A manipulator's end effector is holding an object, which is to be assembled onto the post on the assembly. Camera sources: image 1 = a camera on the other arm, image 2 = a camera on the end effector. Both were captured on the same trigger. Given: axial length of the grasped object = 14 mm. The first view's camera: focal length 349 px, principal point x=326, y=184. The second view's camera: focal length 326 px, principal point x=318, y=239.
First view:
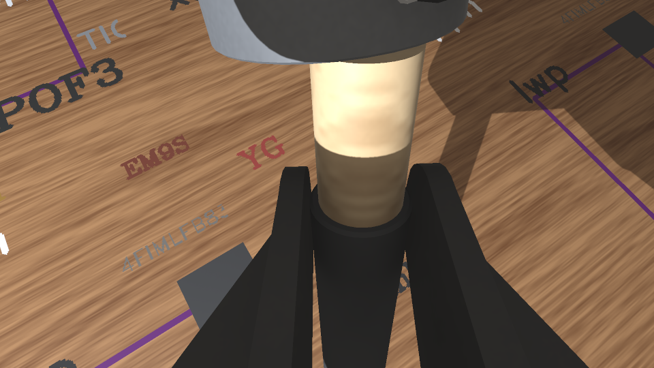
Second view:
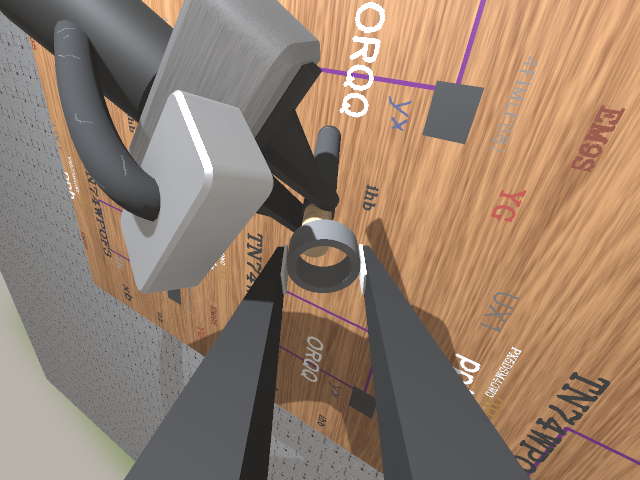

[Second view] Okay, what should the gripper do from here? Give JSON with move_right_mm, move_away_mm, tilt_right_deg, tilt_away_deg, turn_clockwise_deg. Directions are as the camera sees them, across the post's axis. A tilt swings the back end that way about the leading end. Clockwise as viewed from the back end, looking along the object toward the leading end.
{"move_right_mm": -4.9, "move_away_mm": 1.6, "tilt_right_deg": -4, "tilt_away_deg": 2, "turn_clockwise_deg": 0}
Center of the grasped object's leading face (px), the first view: x=335, y=23
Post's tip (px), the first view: x=366, y=42
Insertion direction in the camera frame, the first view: [0.03, 0.77, 0.63]
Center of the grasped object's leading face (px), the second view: x=323, y=247
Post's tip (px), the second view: x=313, y=246
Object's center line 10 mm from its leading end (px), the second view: x=323, y=261
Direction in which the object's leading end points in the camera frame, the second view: [0.01, -0.62, 0.78]
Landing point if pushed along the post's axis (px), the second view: x=323, y=245
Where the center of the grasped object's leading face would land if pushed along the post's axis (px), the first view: x=335, y=35
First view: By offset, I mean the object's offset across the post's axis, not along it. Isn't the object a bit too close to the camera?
No
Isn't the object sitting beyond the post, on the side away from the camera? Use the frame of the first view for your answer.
Yes
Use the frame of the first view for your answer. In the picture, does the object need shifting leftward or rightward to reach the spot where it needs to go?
It needs shifting rightward.
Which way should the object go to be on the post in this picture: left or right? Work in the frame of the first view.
right
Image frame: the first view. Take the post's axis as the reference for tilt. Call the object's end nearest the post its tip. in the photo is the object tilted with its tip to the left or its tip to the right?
right
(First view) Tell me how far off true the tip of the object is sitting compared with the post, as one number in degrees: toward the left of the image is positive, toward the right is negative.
-4°
